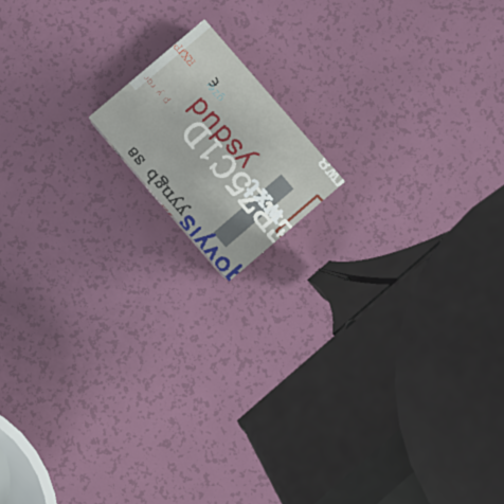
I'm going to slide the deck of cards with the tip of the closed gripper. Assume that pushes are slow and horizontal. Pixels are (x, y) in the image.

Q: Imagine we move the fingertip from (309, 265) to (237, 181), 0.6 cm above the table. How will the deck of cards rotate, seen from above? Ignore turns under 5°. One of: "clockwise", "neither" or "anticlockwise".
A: neither
